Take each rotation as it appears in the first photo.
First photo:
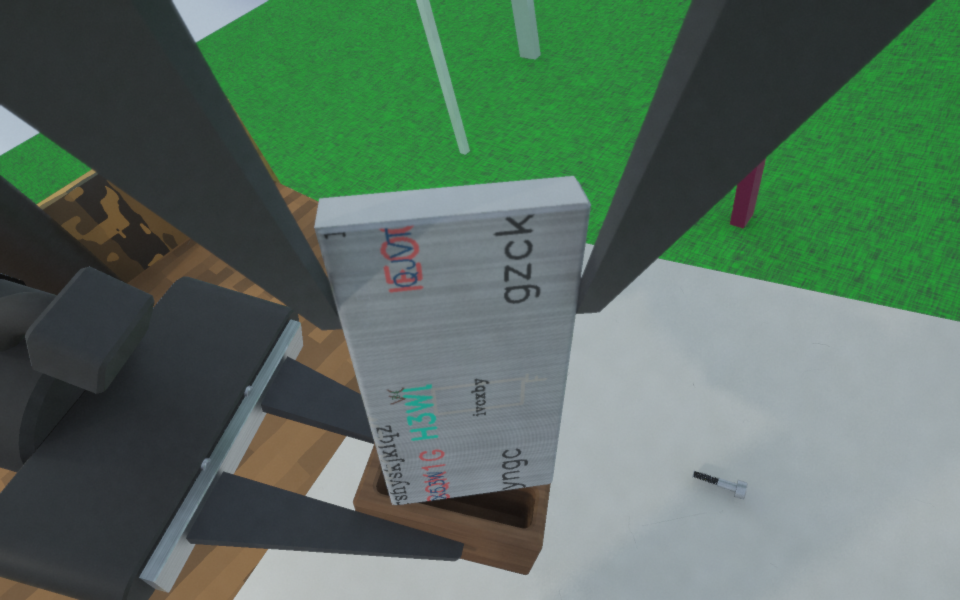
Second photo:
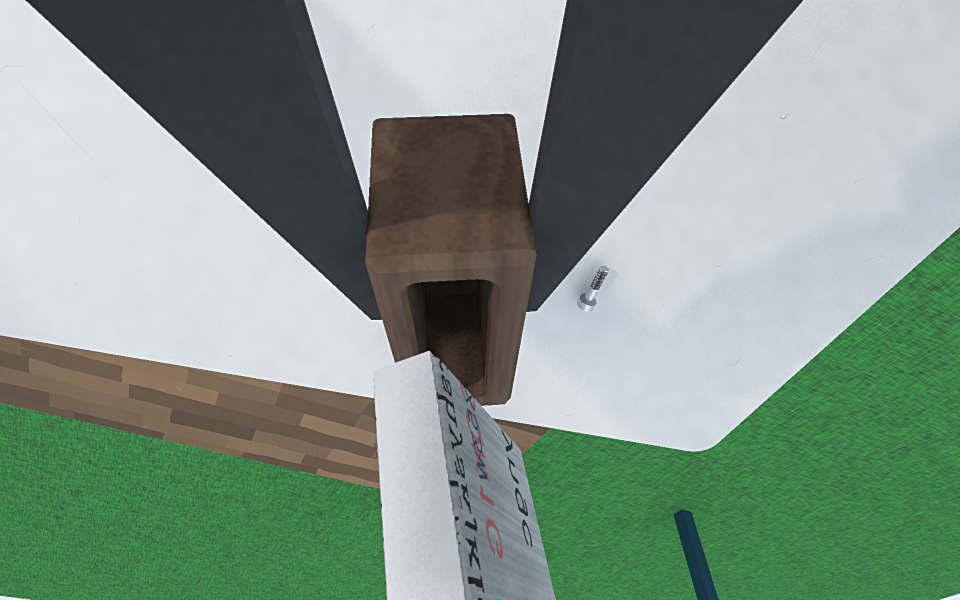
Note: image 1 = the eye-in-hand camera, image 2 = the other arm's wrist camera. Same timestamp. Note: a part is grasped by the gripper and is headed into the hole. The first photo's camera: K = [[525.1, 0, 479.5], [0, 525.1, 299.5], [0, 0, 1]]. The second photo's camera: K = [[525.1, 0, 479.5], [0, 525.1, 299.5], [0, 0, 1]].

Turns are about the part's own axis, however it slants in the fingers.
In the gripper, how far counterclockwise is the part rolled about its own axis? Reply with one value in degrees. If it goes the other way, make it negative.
4
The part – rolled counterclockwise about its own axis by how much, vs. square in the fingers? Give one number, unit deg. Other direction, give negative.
4
